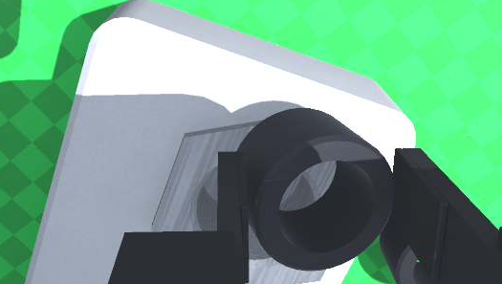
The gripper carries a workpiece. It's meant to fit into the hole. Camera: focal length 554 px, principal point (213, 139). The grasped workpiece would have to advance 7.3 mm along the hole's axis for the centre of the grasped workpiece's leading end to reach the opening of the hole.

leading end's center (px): (294, 170)
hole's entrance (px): (256, 213)
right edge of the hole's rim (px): (315, 202)
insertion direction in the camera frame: [0.01, -0.39, 0.92]
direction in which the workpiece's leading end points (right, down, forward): [-0.22, -0.35, 0.91]
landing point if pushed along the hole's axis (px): (290, 155)

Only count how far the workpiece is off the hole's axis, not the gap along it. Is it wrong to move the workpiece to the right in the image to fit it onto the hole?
Yes

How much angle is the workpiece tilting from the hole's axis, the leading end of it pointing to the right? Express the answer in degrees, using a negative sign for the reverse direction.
-14

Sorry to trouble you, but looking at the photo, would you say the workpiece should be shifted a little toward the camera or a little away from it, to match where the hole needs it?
away

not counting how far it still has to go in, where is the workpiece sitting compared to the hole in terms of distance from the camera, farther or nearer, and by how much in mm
nearer, 12.6 mm
